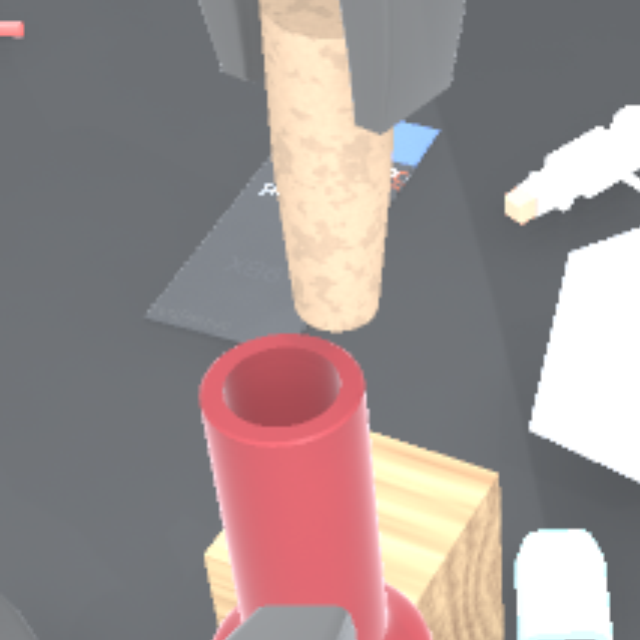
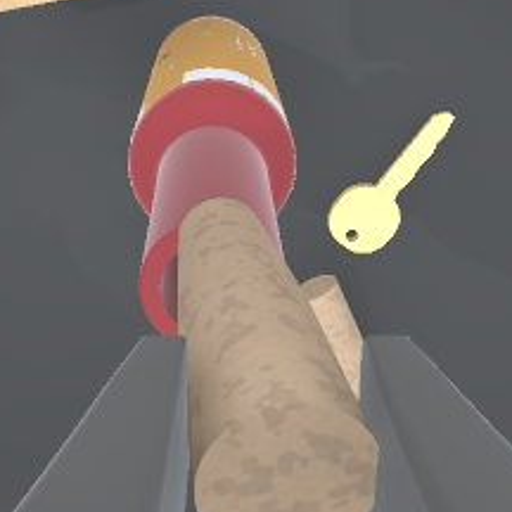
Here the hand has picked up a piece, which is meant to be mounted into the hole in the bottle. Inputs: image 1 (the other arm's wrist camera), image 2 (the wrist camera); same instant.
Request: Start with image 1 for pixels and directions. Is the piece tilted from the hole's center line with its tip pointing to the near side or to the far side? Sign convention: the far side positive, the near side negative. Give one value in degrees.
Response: 5
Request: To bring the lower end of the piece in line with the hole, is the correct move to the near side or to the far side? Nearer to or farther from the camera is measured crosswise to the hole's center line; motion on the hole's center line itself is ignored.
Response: Near side
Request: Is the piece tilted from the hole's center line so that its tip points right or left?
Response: Left
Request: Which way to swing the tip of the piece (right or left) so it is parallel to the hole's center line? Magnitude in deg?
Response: Right, 3°
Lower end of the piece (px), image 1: (336, 301)
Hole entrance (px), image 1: (281, 386)
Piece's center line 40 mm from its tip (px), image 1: (329, 30)
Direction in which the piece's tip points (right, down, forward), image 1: [-0.12, 0.63, 0.76]
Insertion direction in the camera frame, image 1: [-0.05, 0.69, 0.72]
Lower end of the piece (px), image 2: (220, 237)
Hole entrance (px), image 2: (213, 289)
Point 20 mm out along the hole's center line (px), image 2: (214, 369)
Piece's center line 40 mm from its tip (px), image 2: (279, 447)
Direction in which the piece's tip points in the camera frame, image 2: [-0.13, -0.43, 0.89]
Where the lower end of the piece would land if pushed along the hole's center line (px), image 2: (219, 217)
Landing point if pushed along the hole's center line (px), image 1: (341, 342)
